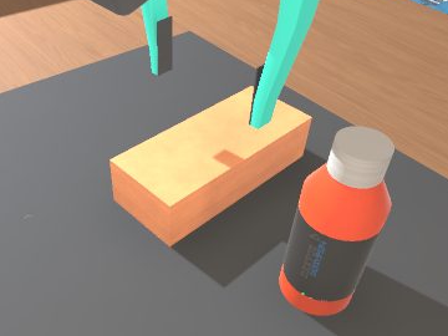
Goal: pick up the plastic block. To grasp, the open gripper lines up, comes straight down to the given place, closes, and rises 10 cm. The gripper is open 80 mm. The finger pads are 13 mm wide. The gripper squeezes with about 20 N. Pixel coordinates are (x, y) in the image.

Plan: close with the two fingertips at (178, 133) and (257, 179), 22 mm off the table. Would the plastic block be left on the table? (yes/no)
no
